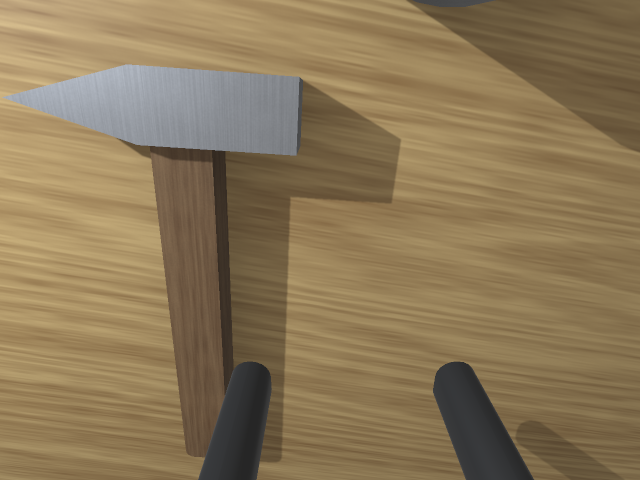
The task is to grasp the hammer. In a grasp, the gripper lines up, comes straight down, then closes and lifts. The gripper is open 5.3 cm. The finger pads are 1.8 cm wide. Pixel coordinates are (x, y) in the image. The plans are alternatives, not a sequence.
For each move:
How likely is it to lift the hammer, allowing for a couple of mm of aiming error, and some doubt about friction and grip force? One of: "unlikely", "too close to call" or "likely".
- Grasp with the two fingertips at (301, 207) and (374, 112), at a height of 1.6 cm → unlikely
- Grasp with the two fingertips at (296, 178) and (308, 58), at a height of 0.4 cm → too close to call
